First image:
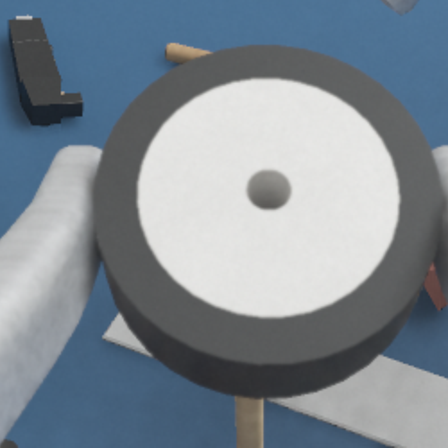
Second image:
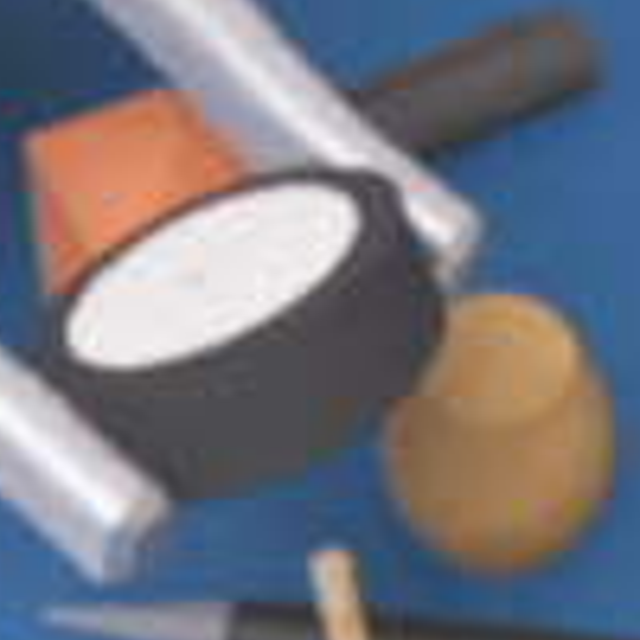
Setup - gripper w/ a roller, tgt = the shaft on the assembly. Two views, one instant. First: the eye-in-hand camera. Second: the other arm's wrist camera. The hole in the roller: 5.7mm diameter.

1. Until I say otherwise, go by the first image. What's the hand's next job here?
Tilt the roller's rear end 14 degrees away from the viewer, pivoting on its leading end. Shift the roller 2.5 mm to the left. Then slide it straight on.
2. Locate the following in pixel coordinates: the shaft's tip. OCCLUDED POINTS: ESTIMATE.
(248, 361)
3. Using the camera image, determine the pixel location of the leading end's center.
(264, 237)
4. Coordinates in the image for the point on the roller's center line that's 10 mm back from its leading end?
(267, 205)
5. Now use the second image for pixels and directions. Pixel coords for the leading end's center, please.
(263, 380)
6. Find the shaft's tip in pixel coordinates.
(329, 564)
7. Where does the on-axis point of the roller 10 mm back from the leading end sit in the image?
(226, 305)
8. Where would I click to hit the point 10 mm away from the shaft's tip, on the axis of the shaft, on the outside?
(314, 504)
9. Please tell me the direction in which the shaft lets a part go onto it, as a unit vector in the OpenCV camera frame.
[0.10, 0.63, 0.77]
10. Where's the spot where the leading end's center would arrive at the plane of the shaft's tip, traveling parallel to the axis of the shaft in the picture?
(313, 576)
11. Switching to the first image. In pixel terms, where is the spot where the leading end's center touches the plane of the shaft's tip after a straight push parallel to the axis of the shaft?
(265, 363)
